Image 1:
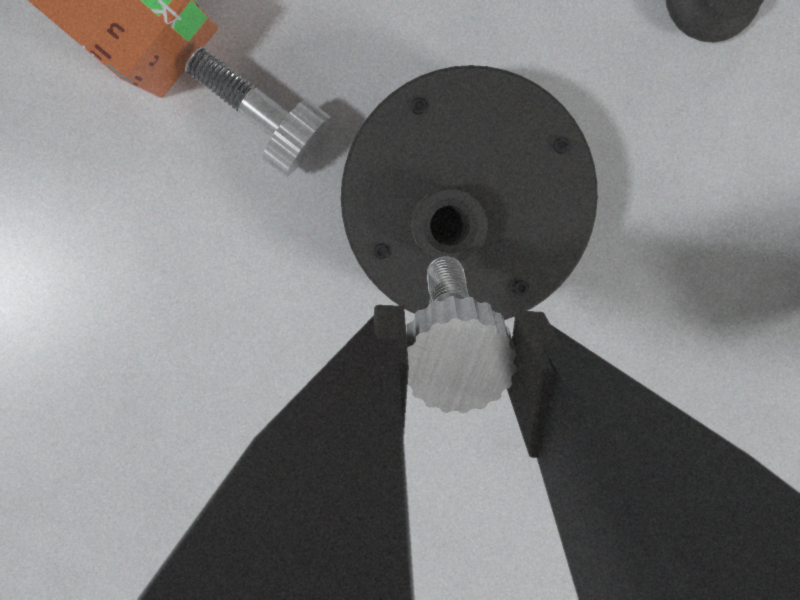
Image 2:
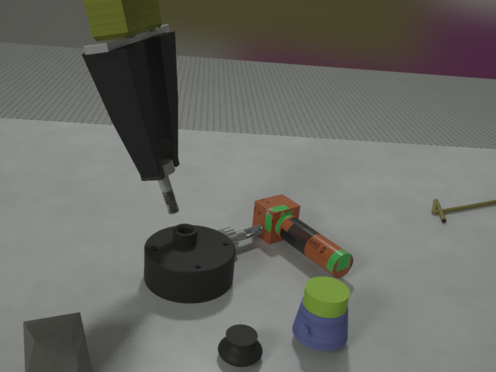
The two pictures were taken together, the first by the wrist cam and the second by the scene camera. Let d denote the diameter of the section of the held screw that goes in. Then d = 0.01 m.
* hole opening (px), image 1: (450, 225)
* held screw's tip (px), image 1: (445, 271)
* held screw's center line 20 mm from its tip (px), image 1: (450, 309)
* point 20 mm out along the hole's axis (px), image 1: (459, 228)
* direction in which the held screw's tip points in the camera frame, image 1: [-0.01, -0.47, 0.88]
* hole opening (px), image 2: (185, 229)
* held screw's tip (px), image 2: (174, 212)
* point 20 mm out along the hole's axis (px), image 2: (186, 208)
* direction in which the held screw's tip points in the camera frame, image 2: [0.25, 0.92, 0.31]
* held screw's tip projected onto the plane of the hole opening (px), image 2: (173, 225)
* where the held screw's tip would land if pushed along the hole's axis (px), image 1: (440, 267)
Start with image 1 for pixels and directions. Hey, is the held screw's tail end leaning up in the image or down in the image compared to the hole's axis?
down
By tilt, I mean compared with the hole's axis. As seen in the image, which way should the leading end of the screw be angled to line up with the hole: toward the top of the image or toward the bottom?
bottom
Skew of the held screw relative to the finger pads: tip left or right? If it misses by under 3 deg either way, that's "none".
none
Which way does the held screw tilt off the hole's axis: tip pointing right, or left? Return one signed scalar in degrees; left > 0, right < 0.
-1
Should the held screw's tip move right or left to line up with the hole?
right
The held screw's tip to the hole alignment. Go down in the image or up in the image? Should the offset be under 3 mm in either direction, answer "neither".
up
